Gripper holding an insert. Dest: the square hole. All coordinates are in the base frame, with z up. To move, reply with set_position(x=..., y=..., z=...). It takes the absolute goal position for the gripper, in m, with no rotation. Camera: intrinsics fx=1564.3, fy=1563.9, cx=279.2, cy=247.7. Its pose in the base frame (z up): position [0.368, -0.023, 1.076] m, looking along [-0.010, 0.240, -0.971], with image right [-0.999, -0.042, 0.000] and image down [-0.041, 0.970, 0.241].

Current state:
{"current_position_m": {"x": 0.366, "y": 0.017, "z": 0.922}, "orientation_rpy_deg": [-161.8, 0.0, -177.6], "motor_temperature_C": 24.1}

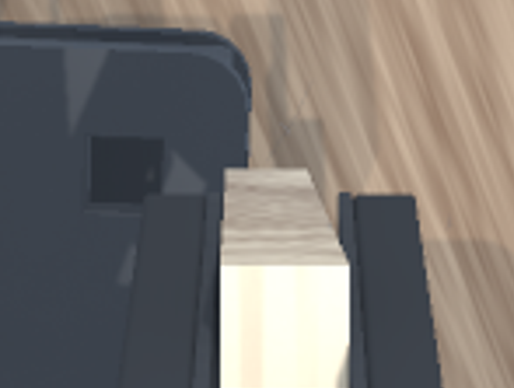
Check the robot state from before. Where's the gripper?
{"x": 0.366, "y": 0.017, "z": 0.922}
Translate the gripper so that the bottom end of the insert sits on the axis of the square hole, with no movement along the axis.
set_position(x=0.390, y=0.022, z=0.922)
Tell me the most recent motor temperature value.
24.1 C
